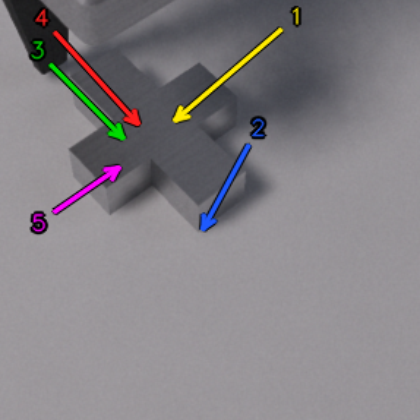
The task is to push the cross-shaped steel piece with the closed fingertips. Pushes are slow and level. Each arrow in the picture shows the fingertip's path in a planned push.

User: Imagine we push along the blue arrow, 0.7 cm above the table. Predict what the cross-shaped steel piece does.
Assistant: It slides, and turns clockwise by about 30° (seen from above).
